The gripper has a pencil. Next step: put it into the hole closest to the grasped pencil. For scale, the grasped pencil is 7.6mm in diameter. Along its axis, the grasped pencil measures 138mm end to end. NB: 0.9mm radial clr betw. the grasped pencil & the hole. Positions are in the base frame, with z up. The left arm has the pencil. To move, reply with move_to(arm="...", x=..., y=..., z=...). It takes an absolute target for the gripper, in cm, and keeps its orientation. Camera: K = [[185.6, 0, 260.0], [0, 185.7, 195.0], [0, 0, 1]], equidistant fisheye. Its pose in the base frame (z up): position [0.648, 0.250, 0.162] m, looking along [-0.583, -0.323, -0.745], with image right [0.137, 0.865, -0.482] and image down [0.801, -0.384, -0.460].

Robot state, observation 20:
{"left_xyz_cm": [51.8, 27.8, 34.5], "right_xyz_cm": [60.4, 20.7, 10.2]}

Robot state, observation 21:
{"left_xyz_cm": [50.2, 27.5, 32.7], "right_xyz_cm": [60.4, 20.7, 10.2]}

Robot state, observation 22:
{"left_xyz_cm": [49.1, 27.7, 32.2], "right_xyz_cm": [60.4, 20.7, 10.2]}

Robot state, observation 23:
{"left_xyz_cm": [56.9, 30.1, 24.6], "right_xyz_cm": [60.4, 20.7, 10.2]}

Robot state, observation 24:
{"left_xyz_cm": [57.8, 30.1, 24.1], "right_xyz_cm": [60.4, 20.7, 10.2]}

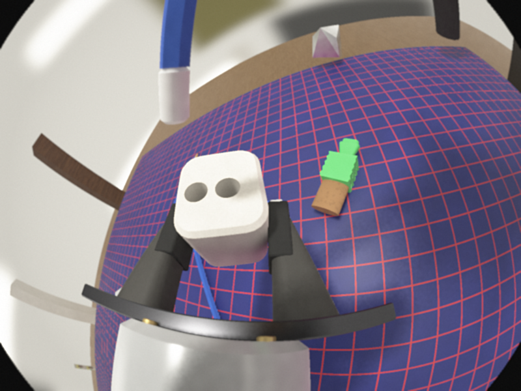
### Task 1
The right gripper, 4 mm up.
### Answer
move_to(arm="right", x=60.4, y=20.7, z=10.6)
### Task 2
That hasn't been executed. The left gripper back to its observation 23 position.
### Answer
move_to(arm="left", x=56.9, y=30.1, z=24.6)
